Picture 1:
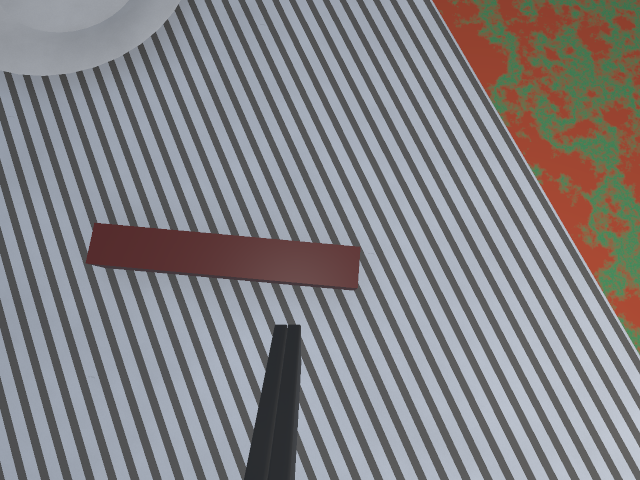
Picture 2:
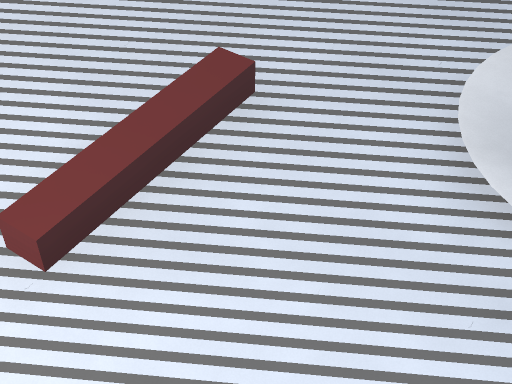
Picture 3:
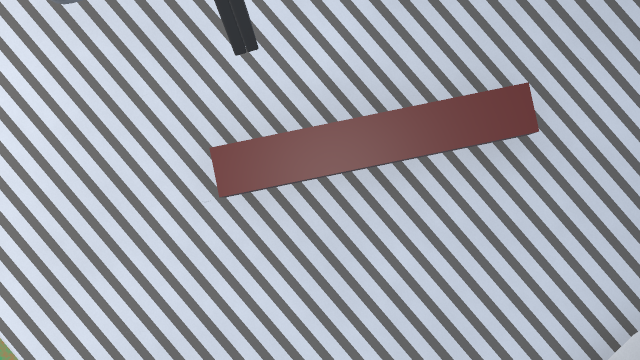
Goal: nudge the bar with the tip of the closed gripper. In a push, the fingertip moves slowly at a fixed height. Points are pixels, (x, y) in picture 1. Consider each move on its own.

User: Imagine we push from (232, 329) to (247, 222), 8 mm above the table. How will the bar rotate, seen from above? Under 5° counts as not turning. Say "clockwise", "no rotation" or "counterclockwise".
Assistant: counterclockwise

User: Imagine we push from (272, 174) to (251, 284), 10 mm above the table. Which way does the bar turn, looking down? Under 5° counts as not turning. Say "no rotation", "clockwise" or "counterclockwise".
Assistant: clockwise

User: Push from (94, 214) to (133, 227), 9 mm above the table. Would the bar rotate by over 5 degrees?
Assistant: No.

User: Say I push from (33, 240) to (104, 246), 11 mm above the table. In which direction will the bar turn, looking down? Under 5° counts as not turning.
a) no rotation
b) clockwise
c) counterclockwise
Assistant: a

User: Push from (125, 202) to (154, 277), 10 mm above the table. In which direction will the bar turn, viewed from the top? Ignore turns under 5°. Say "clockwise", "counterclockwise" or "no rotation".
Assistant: counterclockwise

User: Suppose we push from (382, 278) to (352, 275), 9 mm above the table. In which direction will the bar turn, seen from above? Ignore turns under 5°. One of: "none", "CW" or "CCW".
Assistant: none
